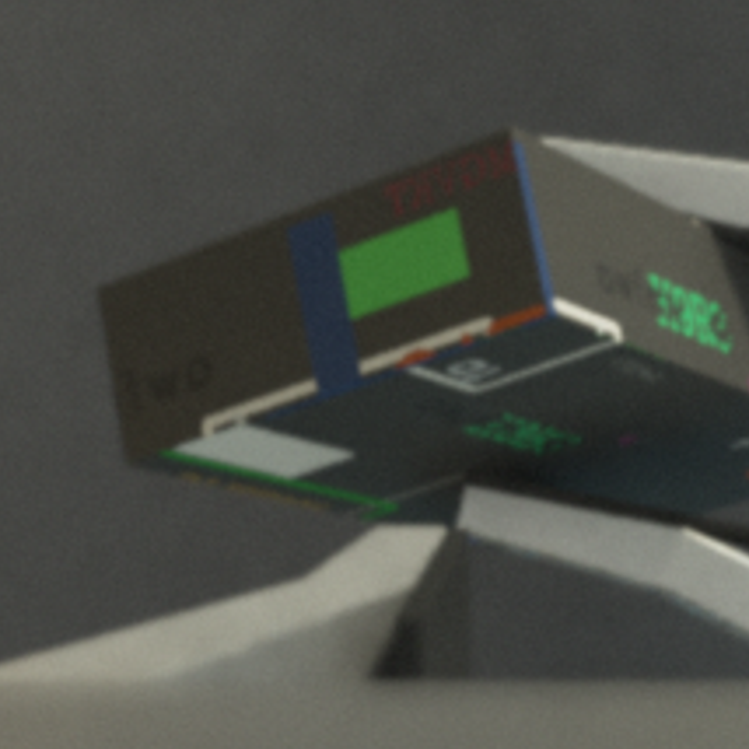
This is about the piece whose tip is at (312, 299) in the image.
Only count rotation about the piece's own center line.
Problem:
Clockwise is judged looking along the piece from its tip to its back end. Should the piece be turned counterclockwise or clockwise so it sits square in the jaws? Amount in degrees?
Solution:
clockwise, 26 degrees
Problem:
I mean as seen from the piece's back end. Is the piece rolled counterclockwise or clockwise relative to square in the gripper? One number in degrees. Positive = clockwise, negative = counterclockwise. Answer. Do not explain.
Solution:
26
